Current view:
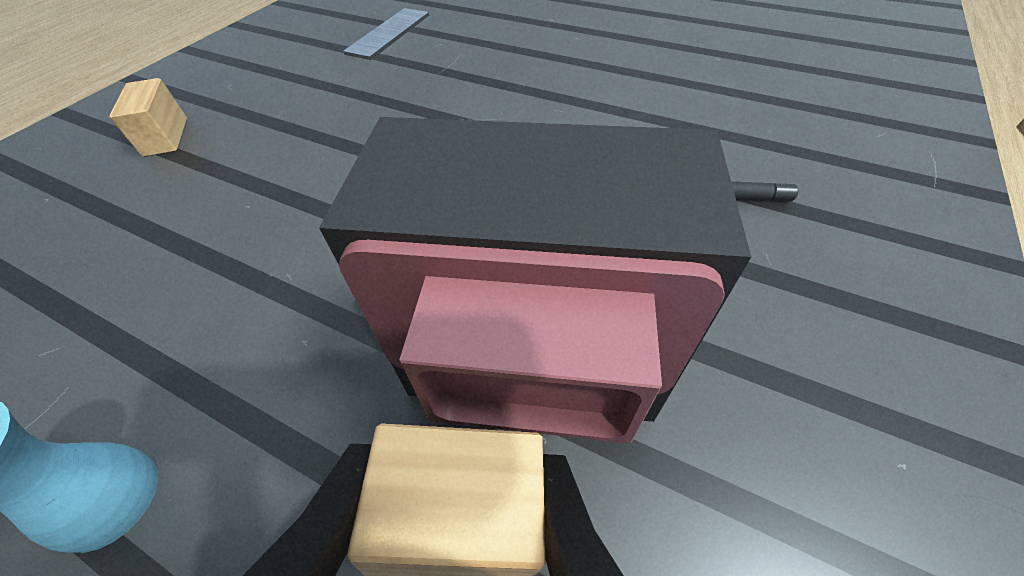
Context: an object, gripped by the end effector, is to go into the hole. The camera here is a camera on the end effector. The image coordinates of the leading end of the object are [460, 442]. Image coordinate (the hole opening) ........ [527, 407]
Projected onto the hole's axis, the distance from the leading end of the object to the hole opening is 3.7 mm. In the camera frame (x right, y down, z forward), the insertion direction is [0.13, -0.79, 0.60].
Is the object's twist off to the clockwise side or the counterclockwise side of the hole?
clockwise
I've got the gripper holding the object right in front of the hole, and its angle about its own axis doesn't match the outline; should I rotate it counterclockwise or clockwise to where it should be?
Rotate it 7.7° counterclockwise.
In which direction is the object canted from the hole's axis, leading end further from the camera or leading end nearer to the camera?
Further
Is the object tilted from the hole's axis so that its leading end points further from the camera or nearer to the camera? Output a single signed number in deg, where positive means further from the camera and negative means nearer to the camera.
3.5
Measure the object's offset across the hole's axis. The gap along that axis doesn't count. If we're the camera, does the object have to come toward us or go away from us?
toward us
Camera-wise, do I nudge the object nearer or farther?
nearer
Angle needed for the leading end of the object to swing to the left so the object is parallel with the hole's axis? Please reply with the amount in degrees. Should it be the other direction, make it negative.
-5.8
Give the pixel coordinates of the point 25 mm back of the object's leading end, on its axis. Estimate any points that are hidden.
[448, 558]
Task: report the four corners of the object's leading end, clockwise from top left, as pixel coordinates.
[380, 423], [538, 432], [528, 459], [389, 451]
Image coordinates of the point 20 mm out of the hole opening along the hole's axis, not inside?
[516, 506]
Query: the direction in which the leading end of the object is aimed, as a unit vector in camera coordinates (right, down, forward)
[0.02, -0.76, 0.65]
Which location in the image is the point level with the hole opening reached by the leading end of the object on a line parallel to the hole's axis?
[462, 428]
